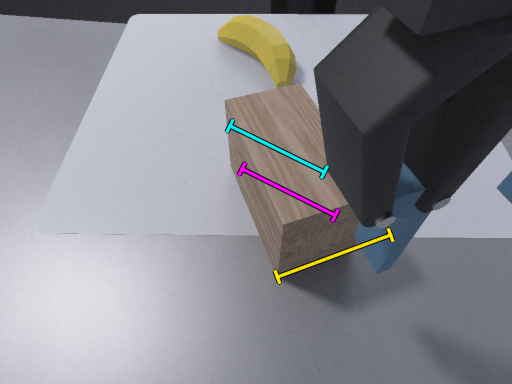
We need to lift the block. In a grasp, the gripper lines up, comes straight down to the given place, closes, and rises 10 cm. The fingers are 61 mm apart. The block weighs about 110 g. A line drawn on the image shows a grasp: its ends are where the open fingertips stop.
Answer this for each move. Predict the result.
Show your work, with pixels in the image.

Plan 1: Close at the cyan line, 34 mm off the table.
Open fingertips: (230, 125) and (324, 172)
Way in: a finger hits the block at (322, 156).
Answer: A finger hits the block on the way in.
